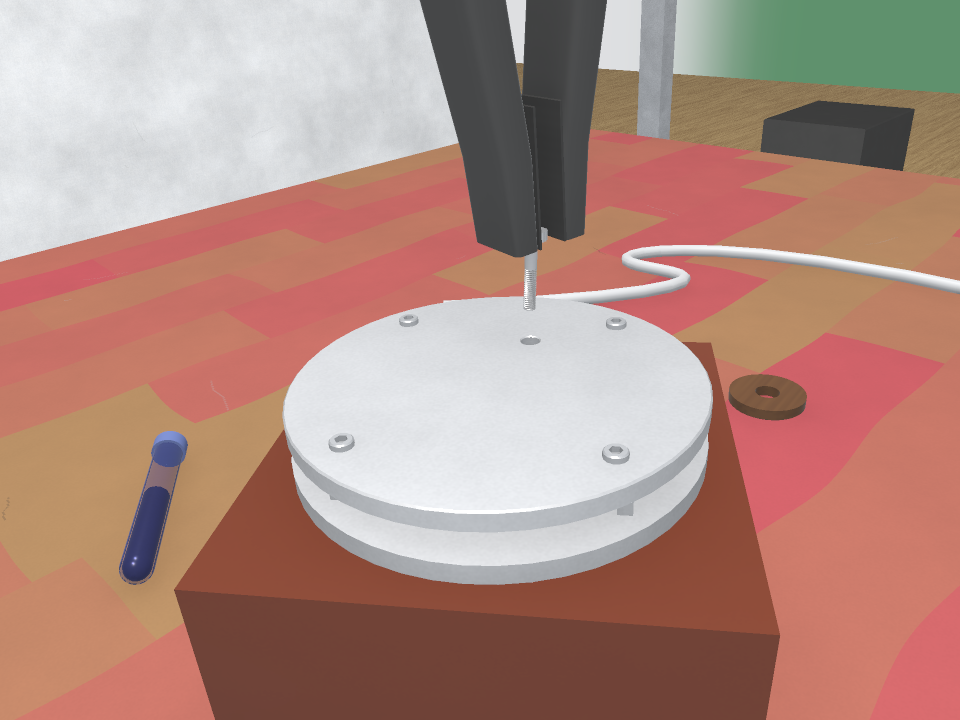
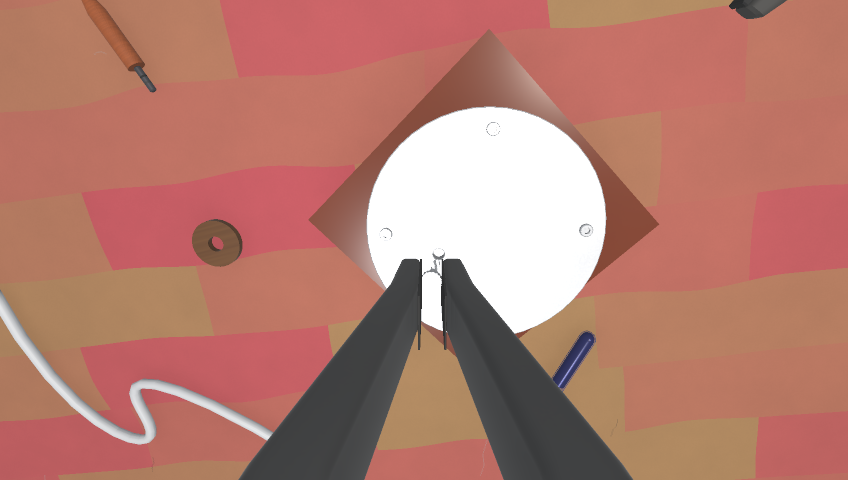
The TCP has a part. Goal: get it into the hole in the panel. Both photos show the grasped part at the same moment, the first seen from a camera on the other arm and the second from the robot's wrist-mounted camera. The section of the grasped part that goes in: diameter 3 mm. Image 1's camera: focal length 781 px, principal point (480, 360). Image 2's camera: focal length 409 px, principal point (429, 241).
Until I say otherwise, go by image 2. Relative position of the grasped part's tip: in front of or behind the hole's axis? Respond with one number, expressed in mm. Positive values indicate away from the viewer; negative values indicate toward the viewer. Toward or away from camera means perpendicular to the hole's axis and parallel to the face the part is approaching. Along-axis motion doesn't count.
1.0
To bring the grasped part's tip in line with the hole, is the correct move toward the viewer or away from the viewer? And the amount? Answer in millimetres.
Toward, 1.0 mm
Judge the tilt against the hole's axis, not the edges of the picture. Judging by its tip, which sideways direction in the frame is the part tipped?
Right
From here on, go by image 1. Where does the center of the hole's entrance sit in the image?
(530, 340)
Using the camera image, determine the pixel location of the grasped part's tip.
(529, 308)
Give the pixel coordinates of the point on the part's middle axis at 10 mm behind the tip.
(530, 268)
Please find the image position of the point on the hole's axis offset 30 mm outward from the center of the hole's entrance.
(526, 219)
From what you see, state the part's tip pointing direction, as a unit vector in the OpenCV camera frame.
[0.00, 0.90, 0.43]
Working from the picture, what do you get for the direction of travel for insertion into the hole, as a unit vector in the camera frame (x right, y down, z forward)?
[0.06, 0.88, 0.46]
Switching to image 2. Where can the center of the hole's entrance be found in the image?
(438, 254)
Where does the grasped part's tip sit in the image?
(436, 263)
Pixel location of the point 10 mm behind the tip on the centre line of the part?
(433, 272)
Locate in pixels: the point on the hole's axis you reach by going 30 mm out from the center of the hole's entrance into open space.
(437, 282)
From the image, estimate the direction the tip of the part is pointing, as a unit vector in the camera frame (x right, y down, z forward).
[0.11, -0.28, 0.96]
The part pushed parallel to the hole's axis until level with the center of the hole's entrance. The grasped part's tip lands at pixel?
(436, 256)
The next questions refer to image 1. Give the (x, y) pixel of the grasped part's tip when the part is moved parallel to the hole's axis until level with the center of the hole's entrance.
(530, 338)
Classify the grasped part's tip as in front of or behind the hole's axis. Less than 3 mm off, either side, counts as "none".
none
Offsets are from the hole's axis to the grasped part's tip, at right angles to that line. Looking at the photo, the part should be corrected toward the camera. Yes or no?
Yes
